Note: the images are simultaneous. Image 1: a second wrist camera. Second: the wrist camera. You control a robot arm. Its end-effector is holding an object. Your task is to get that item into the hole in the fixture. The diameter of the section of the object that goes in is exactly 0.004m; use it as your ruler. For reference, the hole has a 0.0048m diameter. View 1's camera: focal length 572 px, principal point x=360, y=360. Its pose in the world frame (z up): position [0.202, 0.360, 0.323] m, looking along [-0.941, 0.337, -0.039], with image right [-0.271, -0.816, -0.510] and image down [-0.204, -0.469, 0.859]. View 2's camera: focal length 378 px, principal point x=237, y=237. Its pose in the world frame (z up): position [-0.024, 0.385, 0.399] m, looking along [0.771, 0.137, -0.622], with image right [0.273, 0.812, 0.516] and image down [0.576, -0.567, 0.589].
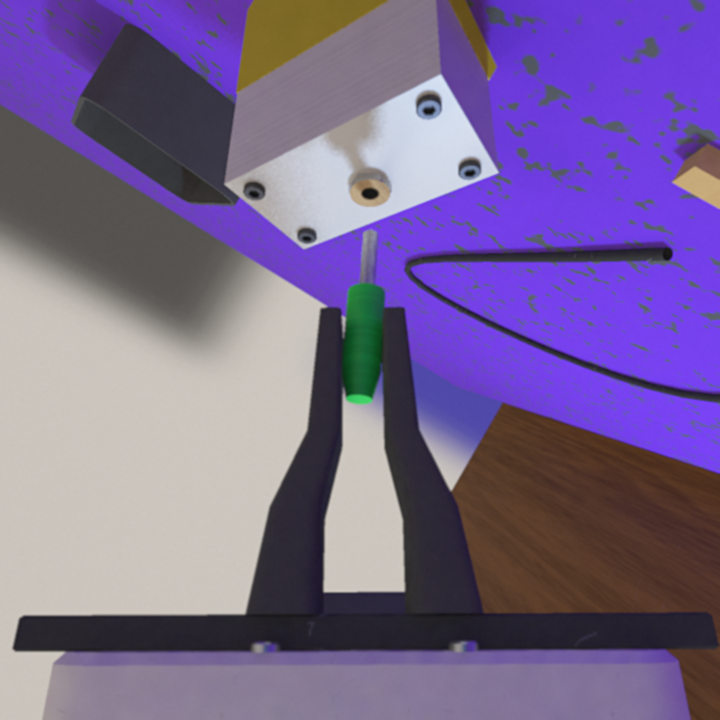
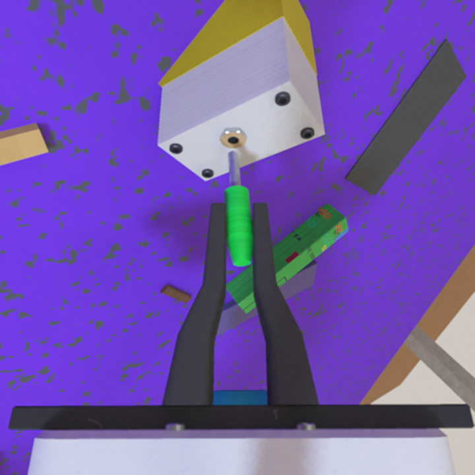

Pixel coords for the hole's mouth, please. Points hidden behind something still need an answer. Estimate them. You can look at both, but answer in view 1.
x=370, y=193

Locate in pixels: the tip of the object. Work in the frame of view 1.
x=371, y=232

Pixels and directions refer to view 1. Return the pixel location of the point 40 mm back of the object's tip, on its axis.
x=360, y=375

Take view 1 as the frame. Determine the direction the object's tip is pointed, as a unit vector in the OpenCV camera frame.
[0.07, -0.91, 0.41]

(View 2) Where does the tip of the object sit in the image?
x=232, y=152

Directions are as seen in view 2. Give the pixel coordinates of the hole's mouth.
x=233, y=140

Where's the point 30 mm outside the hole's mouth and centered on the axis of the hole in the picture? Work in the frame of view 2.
x=234, y=204

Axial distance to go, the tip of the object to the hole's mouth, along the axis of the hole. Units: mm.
9.4 mm

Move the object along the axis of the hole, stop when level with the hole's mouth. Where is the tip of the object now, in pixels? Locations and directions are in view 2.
x=232, y=133

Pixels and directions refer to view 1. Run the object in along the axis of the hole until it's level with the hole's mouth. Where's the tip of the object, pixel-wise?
x=371, y=203

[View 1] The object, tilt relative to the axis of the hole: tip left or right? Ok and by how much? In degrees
Right, 3°

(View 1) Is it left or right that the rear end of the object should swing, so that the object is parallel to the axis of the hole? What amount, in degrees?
Right, 3°

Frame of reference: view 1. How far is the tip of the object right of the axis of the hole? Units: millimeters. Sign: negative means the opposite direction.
+0.3

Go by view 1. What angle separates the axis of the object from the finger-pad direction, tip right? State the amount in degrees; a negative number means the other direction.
+4

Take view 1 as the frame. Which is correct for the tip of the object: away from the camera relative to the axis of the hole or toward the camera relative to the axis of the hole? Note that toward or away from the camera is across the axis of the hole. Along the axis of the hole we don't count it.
Away

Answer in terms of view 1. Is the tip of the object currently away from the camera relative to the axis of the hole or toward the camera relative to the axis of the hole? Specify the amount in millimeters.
Away, 4.0 mm
